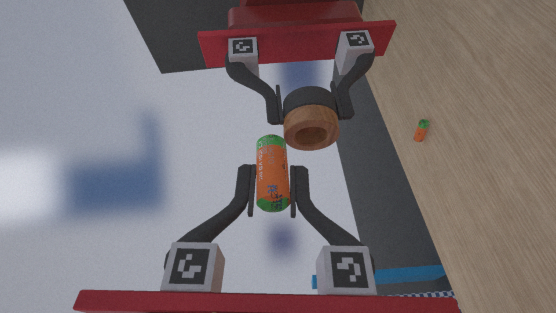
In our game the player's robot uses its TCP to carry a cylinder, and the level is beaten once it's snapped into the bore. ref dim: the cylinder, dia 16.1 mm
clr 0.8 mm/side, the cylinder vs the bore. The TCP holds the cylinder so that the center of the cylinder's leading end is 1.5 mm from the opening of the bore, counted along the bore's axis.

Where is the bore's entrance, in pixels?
(311, 137)
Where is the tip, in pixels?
(271, 141)
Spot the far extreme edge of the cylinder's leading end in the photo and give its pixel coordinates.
(272, 148)
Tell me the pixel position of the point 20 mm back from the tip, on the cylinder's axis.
(272, 172)
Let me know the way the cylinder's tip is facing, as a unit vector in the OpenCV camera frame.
[-0.05, -0.82, 0.57]
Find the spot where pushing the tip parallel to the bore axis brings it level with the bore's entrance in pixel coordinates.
(271, 139)
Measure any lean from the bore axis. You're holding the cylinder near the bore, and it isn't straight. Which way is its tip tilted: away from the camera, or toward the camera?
away
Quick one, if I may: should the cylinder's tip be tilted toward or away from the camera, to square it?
Toward
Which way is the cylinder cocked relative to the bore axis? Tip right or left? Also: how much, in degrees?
left, 2°
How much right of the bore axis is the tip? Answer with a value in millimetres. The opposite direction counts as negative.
-22
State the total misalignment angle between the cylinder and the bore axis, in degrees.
7°
